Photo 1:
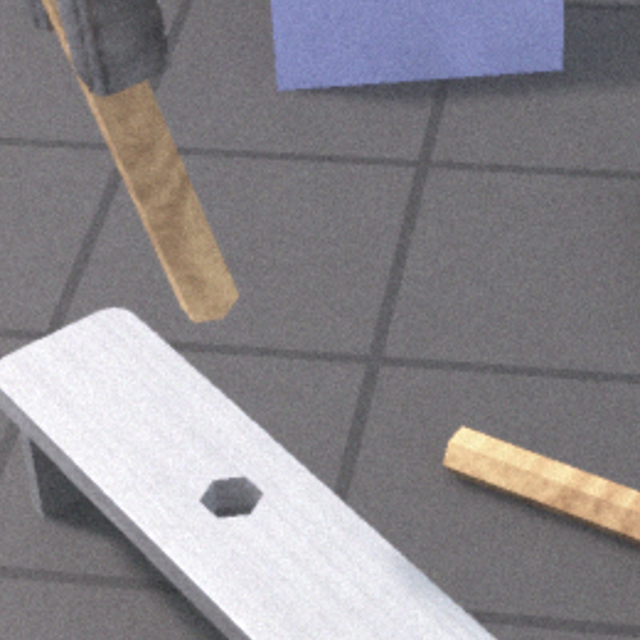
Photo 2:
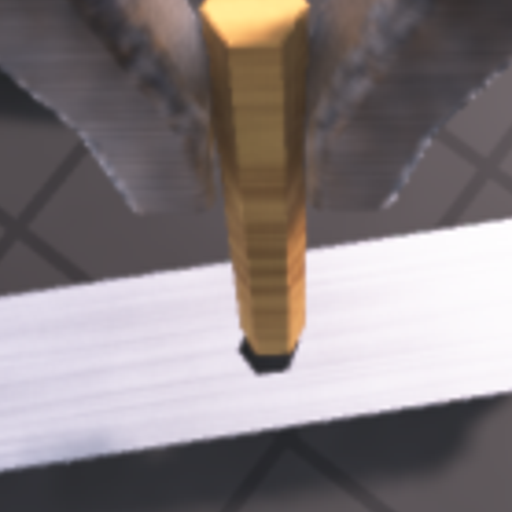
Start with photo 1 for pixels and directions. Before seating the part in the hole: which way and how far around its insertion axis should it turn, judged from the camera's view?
counterclockwise 8°
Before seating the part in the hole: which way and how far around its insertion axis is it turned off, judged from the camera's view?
clockwise 8°
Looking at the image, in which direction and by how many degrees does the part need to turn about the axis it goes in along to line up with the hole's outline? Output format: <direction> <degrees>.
counterclockwise 8
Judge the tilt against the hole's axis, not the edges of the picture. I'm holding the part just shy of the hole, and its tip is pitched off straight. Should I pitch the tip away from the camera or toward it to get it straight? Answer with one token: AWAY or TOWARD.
TOWARD
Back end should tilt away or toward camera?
away
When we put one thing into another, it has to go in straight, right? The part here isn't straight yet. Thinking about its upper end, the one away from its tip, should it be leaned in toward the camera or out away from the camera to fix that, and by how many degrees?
Out away from the camera, 7 degrees.
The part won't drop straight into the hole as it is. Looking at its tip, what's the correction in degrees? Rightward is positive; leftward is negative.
-12°
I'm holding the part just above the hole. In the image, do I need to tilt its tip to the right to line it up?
No
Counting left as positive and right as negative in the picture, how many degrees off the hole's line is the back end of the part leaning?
12°
